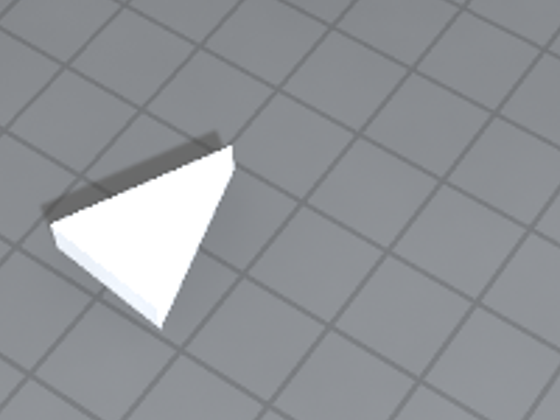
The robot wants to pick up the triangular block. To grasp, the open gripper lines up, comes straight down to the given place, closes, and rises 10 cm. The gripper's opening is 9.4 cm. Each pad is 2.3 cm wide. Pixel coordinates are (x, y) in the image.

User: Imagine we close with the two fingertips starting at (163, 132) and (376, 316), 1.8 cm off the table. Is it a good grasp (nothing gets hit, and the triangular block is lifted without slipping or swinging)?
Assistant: No
